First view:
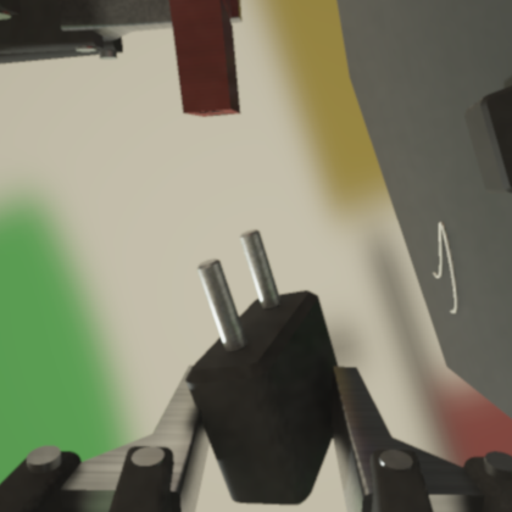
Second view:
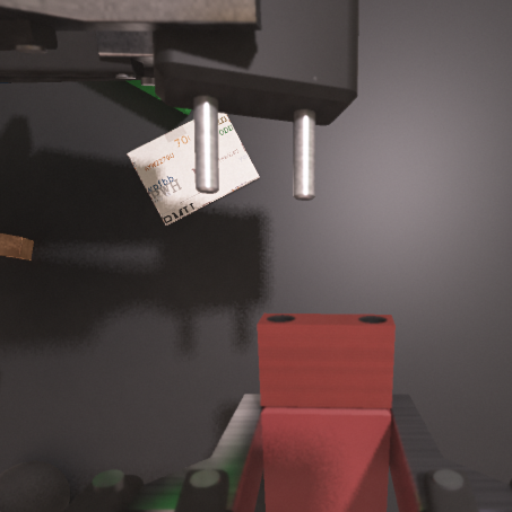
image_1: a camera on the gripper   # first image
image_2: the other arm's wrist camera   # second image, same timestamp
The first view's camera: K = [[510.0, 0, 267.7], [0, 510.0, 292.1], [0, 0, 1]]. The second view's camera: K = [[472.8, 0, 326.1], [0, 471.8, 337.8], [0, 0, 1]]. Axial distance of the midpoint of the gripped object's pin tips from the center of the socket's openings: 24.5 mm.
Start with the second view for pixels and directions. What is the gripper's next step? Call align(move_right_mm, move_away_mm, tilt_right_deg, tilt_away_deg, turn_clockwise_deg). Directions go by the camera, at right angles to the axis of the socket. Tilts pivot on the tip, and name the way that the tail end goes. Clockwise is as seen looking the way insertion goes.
align(13.4, -3.0, -1, -12, 21)
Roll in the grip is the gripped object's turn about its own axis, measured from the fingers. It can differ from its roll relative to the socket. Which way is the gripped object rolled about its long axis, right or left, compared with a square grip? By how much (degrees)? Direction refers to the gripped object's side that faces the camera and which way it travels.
Right, 21°
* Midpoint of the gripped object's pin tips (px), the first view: (229, 245)
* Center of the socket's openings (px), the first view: (215, 113)
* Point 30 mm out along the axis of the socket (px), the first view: (230, 257)
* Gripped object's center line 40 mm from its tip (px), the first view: (287, 421)
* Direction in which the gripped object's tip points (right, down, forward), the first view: [-0.29, -0.91, -0.29]
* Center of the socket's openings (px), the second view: (326, 319)
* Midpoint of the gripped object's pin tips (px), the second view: (257, 195)
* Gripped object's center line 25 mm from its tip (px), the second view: (256, 61)
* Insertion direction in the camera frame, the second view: [0.00, 0.95, 0.31]
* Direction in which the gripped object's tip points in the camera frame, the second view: [-0.01, 1.00, 0.10]
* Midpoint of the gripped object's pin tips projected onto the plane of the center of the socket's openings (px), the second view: (262, 316)
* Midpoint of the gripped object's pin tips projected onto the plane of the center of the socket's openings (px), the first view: (215, 110)
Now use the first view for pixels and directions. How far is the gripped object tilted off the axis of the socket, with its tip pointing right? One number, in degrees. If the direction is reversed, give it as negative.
-12
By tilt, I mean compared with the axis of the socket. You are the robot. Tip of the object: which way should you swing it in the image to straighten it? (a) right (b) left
a
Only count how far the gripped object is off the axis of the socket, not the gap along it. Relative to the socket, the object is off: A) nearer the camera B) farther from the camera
A
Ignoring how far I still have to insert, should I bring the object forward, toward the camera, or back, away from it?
I should bring it back.
